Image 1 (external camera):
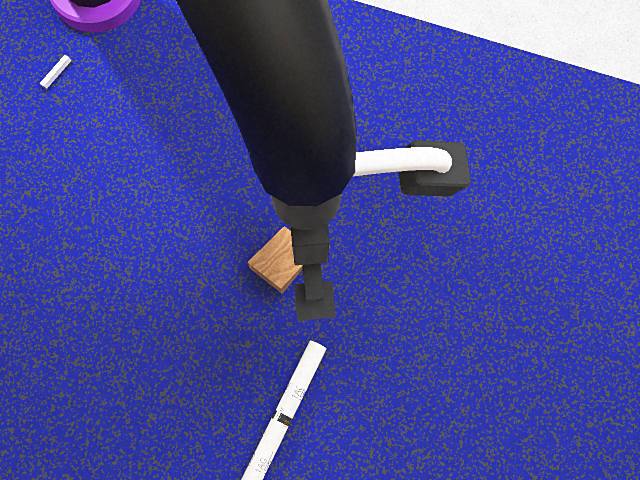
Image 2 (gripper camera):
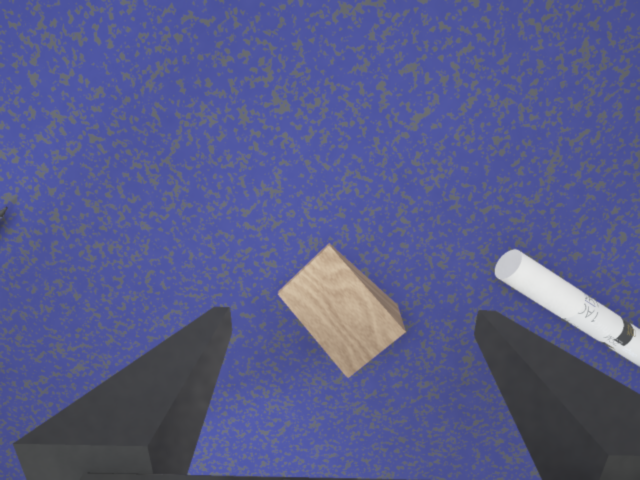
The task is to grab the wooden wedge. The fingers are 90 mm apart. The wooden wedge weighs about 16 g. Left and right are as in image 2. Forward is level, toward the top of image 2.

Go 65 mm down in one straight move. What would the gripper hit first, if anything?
The table
